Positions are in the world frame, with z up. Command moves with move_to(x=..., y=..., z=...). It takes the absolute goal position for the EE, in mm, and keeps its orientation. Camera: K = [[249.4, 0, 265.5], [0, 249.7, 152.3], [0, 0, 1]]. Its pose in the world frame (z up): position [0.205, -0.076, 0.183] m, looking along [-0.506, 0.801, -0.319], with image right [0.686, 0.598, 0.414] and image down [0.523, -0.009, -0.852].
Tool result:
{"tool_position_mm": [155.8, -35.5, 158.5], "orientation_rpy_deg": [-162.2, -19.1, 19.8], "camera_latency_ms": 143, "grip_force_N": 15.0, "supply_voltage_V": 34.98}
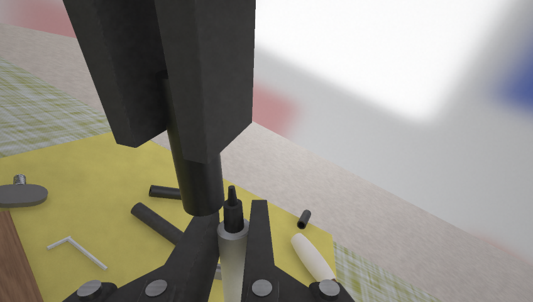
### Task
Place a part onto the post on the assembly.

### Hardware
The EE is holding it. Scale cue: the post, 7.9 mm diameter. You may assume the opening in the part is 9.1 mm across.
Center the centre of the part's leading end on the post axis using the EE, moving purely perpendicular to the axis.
move_to(x=152.2, y=-22.1, z=161.9)
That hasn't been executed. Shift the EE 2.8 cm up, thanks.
move_to(x=155.8, y=-35.5, z=186.5)
